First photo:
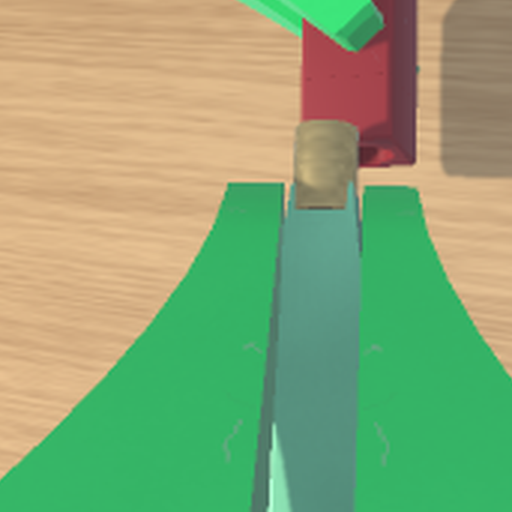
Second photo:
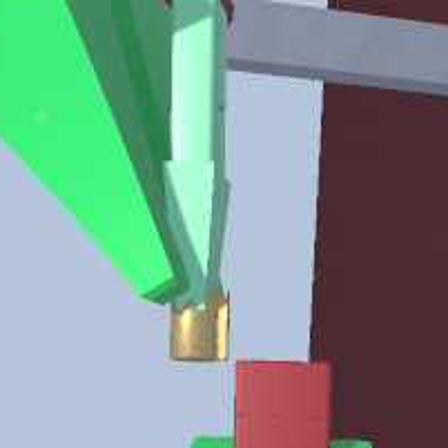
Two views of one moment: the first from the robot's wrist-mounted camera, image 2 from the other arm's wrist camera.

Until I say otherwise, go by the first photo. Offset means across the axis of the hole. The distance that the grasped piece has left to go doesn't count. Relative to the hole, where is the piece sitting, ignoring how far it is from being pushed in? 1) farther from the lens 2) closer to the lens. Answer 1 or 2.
2

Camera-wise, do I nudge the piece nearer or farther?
farther

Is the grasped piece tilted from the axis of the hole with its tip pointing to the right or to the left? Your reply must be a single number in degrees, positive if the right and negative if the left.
0

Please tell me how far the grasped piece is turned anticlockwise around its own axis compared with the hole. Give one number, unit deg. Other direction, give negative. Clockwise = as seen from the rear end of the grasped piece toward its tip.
-6

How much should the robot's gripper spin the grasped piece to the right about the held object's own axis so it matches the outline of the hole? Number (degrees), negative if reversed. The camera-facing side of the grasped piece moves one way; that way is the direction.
-6

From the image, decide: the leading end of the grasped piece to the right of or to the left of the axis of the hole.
Left

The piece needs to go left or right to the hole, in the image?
Right

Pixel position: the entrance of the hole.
[359, 155]

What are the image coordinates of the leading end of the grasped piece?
[326, 128]

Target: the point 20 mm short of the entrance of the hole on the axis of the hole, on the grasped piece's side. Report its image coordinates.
[356, 330]

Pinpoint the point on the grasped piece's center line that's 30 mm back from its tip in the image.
[318, 414]

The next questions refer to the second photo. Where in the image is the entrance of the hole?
[284, 364]

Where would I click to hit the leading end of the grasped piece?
[194, 359]

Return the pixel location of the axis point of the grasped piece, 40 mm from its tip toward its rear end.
[199, 65]

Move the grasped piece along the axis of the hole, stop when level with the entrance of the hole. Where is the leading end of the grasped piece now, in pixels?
[194, 361]

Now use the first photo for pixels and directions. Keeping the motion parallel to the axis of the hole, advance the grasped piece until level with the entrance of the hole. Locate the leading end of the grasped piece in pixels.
[326, 126]

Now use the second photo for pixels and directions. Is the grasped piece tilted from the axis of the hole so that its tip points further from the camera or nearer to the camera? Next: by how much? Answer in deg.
0 degrees
